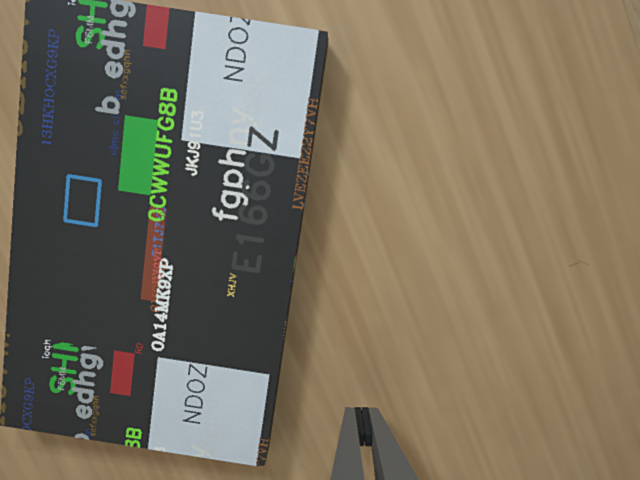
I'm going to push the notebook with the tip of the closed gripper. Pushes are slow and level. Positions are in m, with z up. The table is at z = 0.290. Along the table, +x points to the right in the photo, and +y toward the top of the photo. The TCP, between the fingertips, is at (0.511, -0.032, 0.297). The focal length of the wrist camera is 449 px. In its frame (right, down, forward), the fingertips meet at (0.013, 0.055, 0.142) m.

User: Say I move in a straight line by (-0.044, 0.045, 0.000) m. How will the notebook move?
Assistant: It slides along with almost no turn.

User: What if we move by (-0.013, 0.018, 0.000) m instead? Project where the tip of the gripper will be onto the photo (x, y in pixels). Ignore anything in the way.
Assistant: (321, 357)

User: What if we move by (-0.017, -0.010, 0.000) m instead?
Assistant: (308, 440)

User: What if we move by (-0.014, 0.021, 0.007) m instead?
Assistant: (317, 357)
